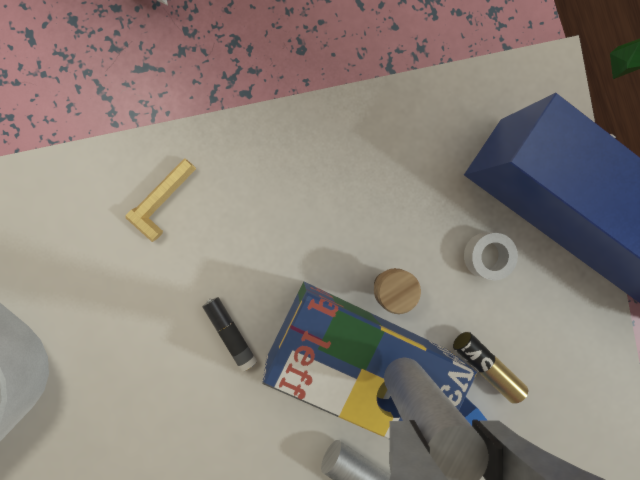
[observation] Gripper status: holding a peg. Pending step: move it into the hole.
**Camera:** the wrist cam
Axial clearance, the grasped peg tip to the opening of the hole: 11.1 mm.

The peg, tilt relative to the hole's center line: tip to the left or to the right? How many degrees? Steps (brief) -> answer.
Tip at [404, 377]
50 mm back along its center line: [438, 430]
If it were straight, that would be at [448, 436]
The difference has a component of 9.7 px to the left
At about 2.78 px/mm, that's 9.7 / 2.78 = 3.5 mm
Its rear end leans asin(3.5 / 50) = 4° that way, so its tip points to the right
Final answer: Right, 4 degrees
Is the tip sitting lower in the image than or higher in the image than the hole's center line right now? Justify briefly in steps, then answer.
Tip at [404, 377], hole at [397, 397]
Gap along the axis ≈ 11.1 mm
Pushed straight in, it lands at [397, 368]
Its miss has a component of 28.2 px toward the top of the picture
Scale that way ≈ 1.92 px/mm
Offset = 28.2 / 1.92 = 14.7 mm
Final answer: Higher
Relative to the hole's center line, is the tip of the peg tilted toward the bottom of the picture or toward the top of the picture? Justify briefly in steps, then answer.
Tip at [404, 377]
50 mm back along its center line: [438, 430]
If it were straight, that would be at [448, 436]
The difference has a component of 5.8 px toward the top of the picture
At about 2.8 px/mm, that's 5.8 / 2.8 = 2.1 mm
Its rear end leans asin(2.1 / 50) = 2° that way, so its tip points toward the bottom of the picture
Final answer: Down
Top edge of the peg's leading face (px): [404, 357]
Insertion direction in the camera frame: [-0.09, -0.04, 1.00]
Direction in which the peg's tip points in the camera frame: [-0.02, 0.00, 1.00]
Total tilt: 5 degrees
